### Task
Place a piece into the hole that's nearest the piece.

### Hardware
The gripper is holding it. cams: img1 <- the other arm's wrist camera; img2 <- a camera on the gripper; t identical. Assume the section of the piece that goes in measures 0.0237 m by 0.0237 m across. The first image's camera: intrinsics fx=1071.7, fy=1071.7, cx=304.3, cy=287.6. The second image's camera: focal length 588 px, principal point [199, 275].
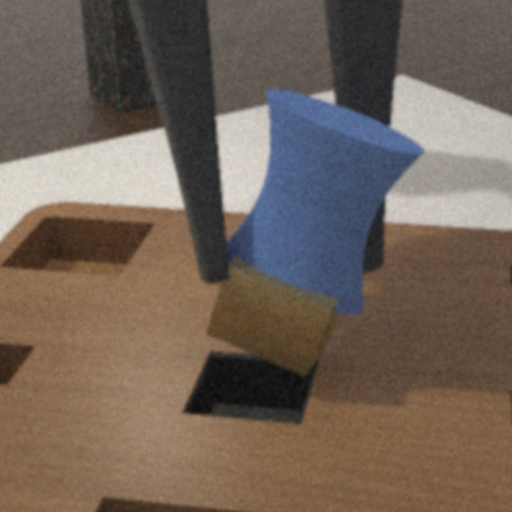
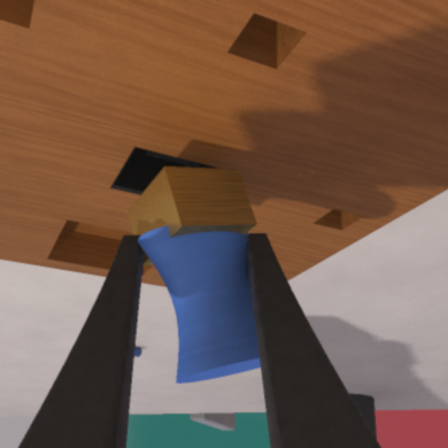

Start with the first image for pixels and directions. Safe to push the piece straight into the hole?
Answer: No. Tilt the piece's rear end 18 deg left, pivoting on its leading end. Twist it 7 deg counterclockwise, as seen from its rear end. Move the piece 4 mm left and 9 mm toward the camera. Then push it straight in.
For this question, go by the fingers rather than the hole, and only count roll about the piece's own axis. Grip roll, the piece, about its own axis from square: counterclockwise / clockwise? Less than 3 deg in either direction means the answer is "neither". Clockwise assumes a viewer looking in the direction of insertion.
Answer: clockwise
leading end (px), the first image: [271, 334]
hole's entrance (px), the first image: [253, 385]
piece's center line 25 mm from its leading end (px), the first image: [305, 236]
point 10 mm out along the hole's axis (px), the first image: [252, 346]
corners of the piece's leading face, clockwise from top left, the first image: [241, 297], [330, 334], [304, 376], [208, 335]
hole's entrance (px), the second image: [163, 178]
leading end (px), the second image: [181, 189]
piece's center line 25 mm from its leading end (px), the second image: [206, 271]
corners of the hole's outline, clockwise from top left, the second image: [136, 148], [217, 169], [185, 203], [113, 187]
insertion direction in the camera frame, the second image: [0.03, -0.94, 0.35]
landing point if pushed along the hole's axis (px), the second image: [182, 165]
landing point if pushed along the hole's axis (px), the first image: [272, 363]
